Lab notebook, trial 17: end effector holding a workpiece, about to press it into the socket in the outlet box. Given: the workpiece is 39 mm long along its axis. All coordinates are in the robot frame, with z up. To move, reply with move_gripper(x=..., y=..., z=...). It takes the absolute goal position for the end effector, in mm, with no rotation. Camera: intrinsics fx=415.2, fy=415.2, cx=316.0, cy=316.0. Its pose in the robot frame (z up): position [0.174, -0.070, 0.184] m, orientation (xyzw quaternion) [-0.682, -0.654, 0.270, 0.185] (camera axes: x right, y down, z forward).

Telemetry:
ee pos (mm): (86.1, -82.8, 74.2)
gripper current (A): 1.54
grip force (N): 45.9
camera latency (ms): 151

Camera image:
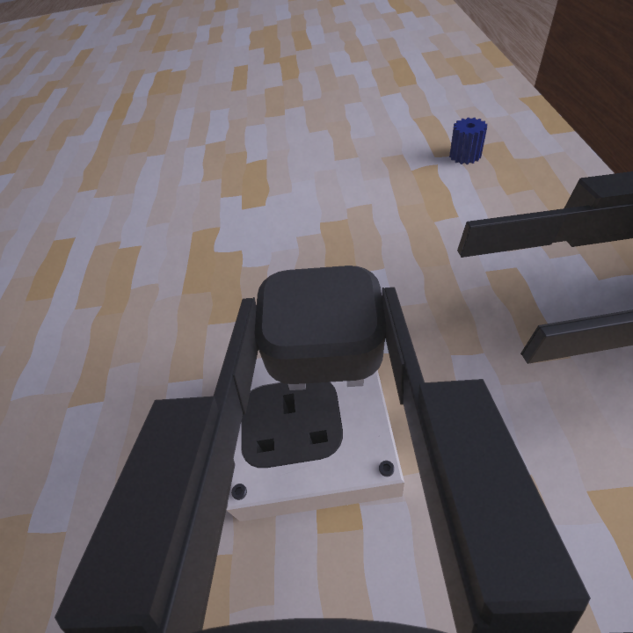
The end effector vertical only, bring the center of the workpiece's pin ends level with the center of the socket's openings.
move_gripper(x=86.1, y=-82.8, z=53.1)
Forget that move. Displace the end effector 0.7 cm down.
move_gripper(x=86.1, y=-82.8, z=67.2)
